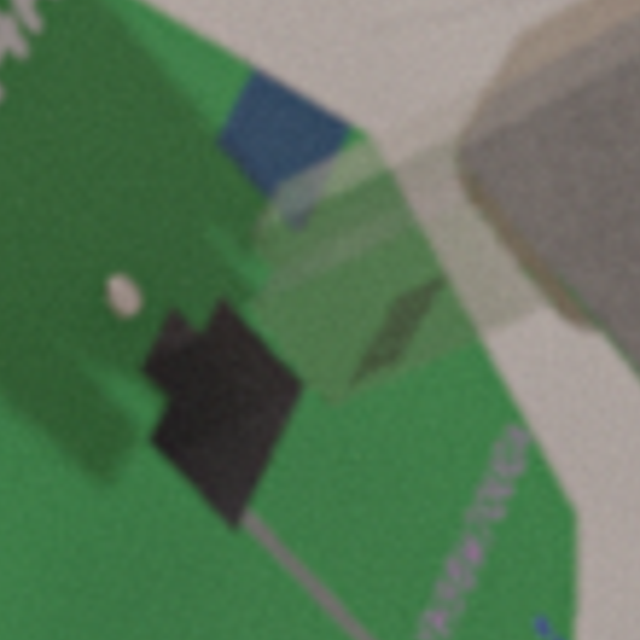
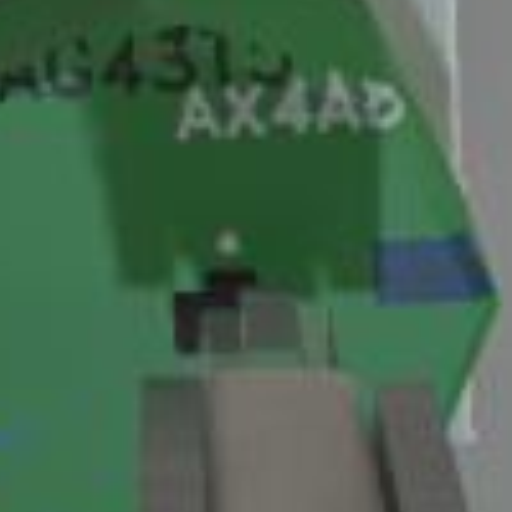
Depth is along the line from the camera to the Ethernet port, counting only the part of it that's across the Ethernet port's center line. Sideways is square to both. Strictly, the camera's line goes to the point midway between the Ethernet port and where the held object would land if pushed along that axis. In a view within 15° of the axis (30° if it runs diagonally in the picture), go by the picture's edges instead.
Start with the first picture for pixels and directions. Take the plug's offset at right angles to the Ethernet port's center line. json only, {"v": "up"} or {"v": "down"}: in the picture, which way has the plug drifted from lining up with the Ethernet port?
{"v": "up"}
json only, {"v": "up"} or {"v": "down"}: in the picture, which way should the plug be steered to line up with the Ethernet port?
{"v": "down"}
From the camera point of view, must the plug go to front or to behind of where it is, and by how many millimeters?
To front, 1.7 mm
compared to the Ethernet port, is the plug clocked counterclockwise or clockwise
clockwise
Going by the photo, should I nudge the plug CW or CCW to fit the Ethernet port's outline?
Nudge it 4° CCW.
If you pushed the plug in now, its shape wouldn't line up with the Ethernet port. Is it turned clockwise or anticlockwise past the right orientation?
It's turned clockwise past it.
